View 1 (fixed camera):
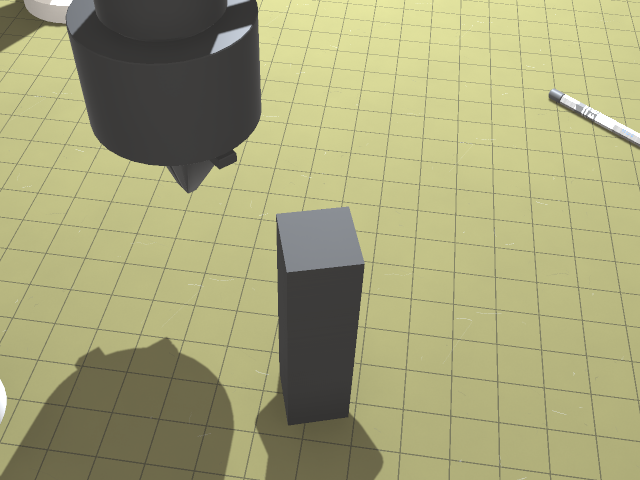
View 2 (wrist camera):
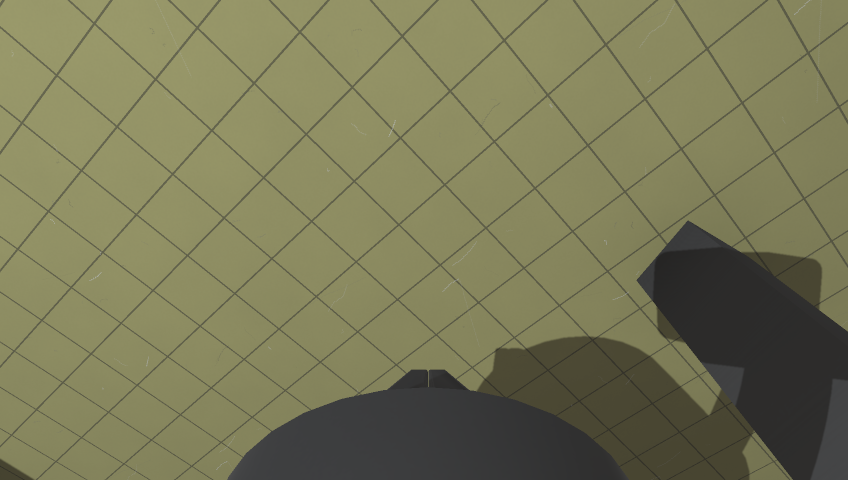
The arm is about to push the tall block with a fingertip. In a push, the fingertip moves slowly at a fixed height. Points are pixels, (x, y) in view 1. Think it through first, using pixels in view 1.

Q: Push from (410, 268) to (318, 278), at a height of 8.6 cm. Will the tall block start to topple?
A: Center of mass: (315, 325)
The push is 8.6 cm up, and the edge of the base is 1.8 cm past the center of mass.
Tipping takes table friction over about 0.2, and most tables have more.
Answer: Yes
